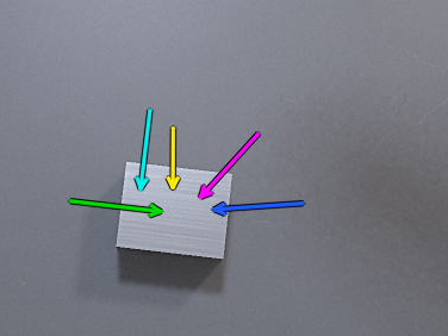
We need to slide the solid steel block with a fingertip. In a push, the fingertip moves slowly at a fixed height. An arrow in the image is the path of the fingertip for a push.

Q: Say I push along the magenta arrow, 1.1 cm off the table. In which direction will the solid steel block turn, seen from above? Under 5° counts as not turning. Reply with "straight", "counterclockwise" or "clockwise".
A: clockwise
